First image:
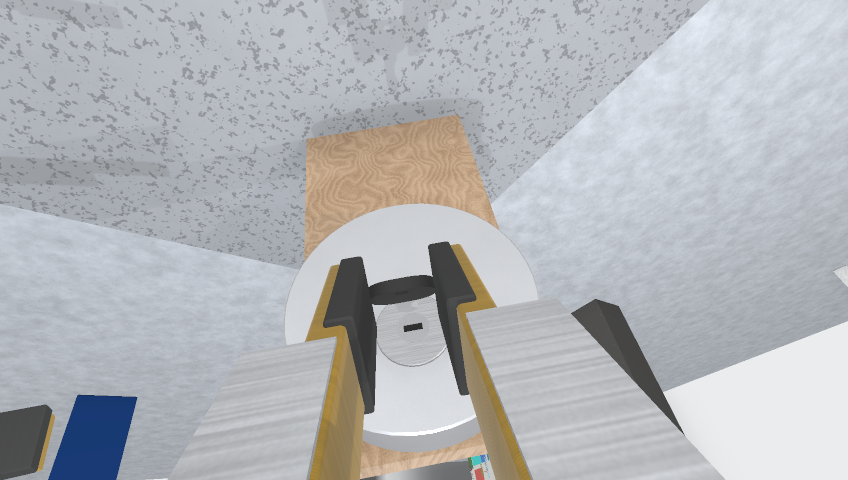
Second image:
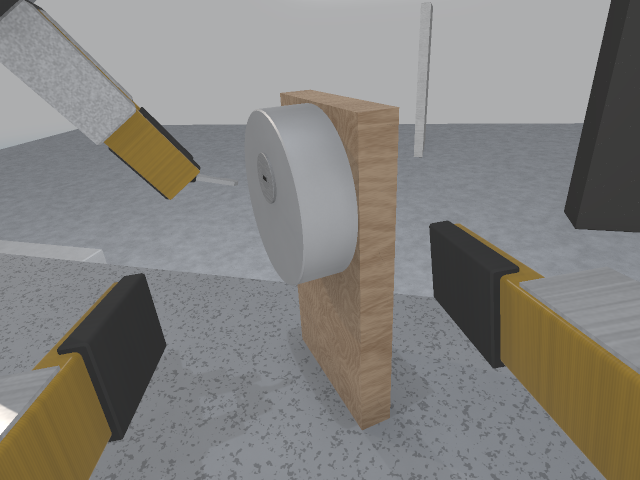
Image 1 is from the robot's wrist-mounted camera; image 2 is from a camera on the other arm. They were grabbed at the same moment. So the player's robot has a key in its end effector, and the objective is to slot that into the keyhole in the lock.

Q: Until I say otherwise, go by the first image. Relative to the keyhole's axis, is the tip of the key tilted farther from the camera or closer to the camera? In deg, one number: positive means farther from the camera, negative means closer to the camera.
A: 19
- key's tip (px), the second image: (237, 183)
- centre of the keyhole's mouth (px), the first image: (413, 327)
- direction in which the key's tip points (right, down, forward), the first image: [0.02, 0.30, 0.95]
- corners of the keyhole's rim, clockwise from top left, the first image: (403, 325), (421, 322), (423, 328), (404, 332)
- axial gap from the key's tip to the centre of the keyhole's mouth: 17.2 mm
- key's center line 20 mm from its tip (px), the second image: (204, 178)
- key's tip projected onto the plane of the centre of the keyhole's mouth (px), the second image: (264, 178)
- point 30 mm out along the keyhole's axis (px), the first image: (405, 290)
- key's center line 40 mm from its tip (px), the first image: (400, 287)
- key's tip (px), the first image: (409, 308)
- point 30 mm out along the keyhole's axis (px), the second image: (216, 187)
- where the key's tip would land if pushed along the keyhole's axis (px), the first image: (413, 327)
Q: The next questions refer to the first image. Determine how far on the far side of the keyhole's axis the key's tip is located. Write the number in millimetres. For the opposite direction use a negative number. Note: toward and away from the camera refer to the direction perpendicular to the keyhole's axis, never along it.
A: -0.2
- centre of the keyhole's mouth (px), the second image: (264, 178)
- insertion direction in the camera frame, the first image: [0.07, 0.60, 0.80]
